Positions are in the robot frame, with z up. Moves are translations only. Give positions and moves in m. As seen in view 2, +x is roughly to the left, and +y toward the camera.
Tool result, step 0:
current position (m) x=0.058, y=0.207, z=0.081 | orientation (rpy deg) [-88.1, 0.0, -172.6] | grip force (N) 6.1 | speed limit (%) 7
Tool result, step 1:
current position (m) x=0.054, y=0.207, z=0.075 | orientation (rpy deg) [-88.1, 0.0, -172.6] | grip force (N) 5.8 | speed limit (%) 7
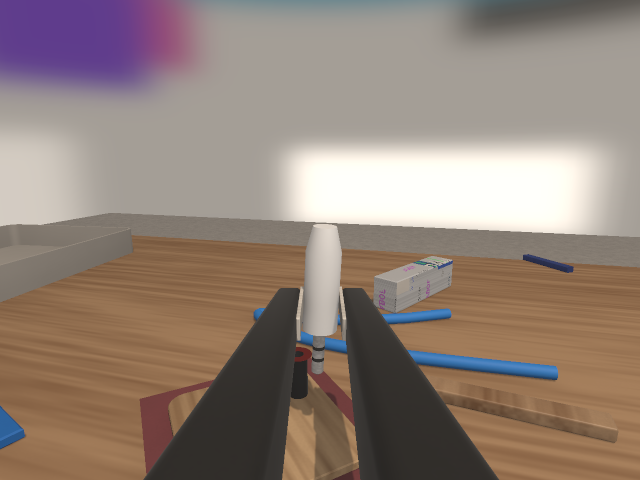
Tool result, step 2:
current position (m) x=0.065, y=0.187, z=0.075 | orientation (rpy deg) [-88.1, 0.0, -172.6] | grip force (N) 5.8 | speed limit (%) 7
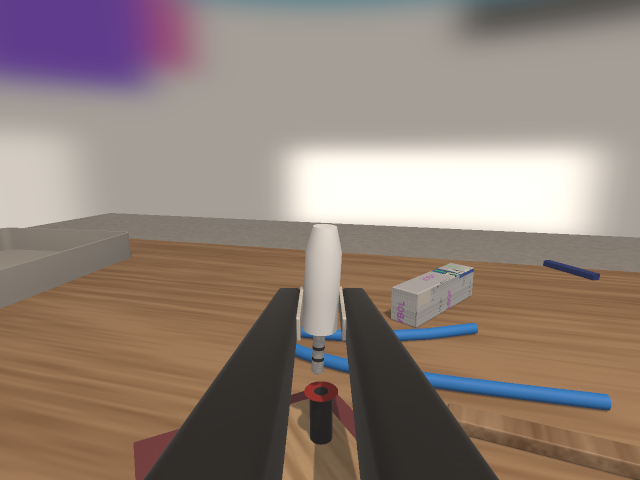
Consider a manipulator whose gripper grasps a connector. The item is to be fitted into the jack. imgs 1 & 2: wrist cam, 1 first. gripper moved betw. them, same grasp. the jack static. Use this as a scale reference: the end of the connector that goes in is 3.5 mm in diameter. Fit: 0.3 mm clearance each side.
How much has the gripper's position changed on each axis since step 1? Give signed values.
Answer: x=0.011, y=-0.020, z=0.000

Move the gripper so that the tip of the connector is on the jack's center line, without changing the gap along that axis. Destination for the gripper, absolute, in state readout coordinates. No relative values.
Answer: x=0.064, y=0.189, z=0.075
